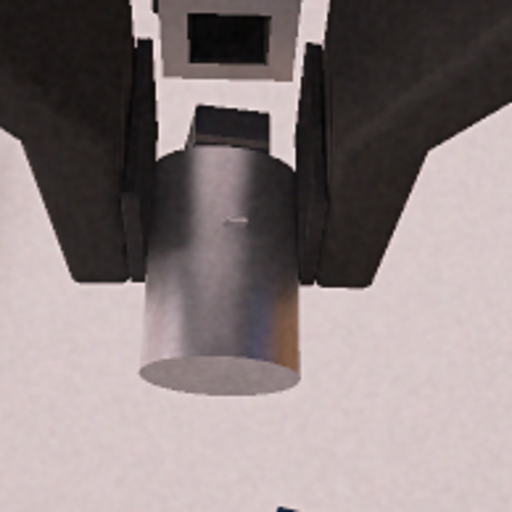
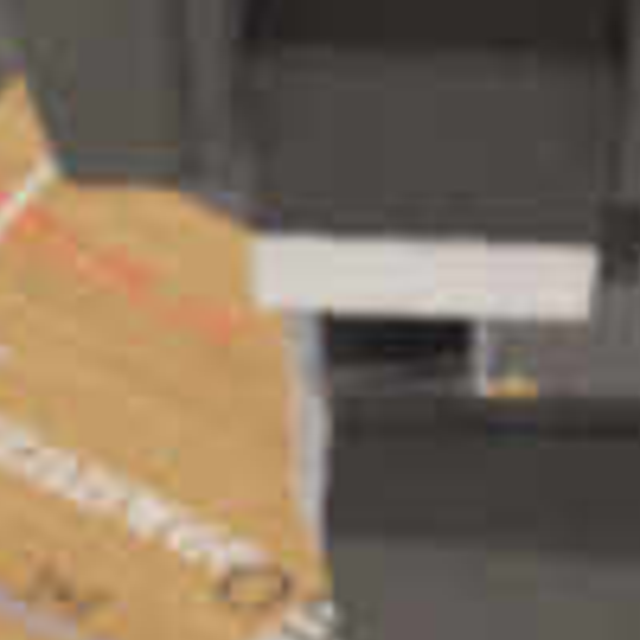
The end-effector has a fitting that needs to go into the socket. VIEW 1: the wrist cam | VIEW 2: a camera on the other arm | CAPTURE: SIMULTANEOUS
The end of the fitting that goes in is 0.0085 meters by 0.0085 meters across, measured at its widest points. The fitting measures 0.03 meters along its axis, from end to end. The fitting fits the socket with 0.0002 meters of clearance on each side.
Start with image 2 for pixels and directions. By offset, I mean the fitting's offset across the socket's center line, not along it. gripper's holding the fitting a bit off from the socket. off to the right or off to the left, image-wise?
to the left

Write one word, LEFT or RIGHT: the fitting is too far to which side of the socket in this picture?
LEFT
